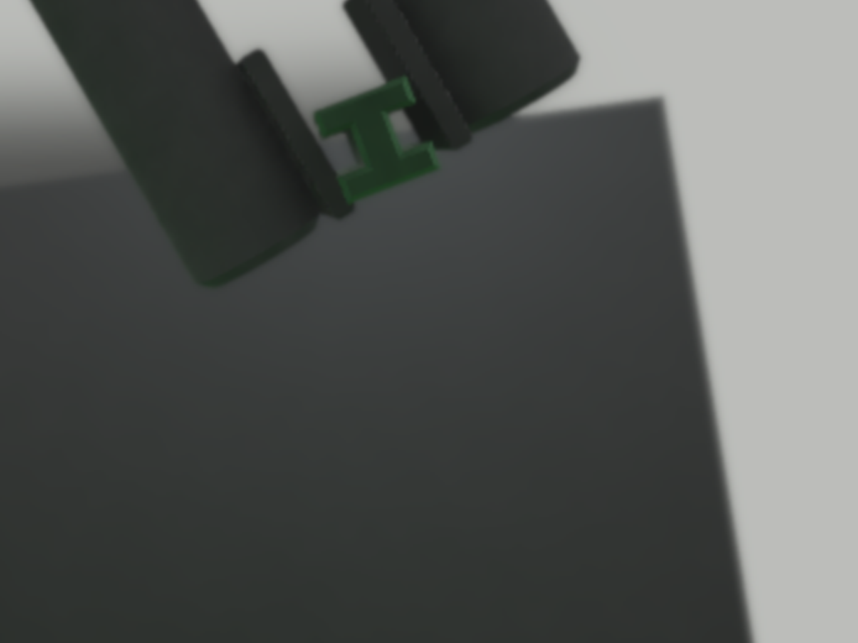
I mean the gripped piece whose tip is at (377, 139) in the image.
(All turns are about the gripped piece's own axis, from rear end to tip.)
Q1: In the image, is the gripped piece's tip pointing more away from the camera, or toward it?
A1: toward

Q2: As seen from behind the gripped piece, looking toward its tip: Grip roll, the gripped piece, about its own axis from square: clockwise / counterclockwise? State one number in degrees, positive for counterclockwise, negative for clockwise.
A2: +9.5
